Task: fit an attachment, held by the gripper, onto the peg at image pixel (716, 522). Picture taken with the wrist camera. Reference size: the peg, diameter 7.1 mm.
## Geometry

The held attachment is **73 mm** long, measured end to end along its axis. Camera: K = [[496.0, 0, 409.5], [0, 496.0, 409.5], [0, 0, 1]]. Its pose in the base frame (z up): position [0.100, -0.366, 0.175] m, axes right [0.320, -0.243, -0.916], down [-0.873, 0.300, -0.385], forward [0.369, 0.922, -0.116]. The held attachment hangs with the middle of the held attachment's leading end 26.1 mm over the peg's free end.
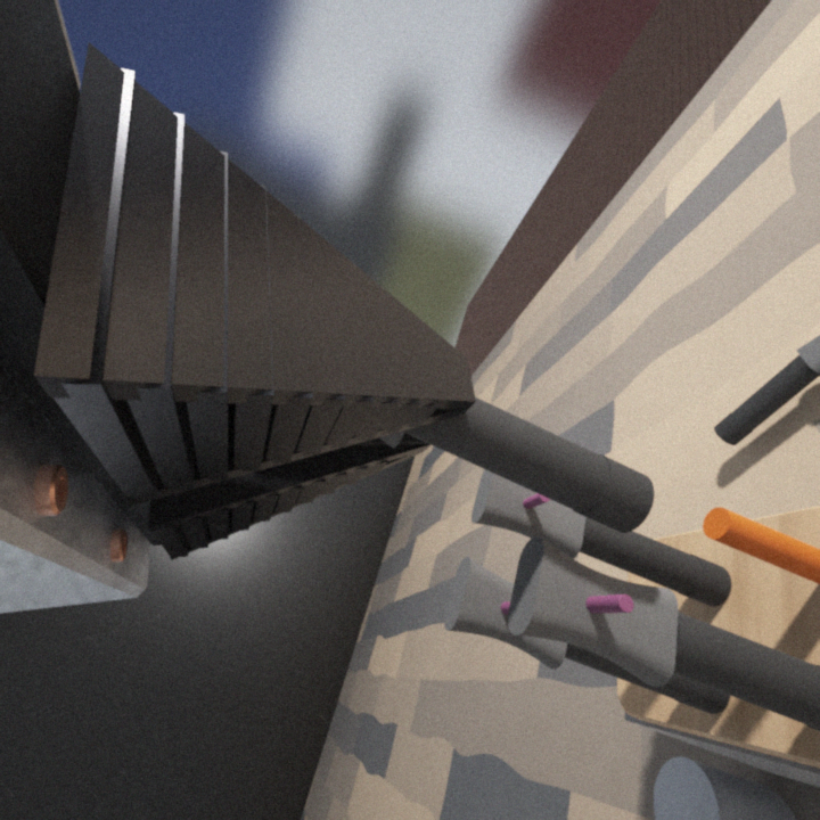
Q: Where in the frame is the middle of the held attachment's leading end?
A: (632, 503)
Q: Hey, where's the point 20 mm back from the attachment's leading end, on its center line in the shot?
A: (538, 460)
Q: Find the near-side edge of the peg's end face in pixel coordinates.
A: (728, 527)
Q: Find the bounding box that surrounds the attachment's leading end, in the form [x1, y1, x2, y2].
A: [611, 474, 655, 533]
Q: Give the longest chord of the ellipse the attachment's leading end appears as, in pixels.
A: 62
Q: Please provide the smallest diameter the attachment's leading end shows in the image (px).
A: 39
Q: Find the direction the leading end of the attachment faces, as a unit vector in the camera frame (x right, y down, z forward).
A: [0.90, 0.41, 0.14]
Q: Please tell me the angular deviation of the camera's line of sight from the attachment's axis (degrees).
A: 56
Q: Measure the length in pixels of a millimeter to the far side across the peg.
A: 3.6
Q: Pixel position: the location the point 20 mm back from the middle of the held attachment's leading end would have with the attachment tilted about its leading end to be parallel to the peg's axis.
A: (536, 463)
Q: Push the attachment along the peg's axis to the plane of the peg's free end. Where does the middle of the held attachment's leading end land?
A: (750, 553)
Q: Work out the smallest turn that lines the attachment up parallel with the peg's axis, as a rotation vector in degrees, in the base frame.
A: [-2, -1, 0]
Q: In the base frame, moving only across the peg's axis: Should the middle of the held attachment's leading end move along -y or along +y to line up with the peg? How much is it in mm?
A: 8.9 mm +y
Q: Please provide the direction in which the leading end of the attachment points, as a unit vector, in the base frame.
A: [-0.02, 0.03, -1.00]
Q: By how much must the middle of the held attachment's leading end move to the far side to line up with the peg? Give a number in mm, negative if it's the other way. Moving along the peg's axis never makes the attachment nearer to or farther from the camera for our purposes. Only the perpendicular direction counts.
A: 10.8
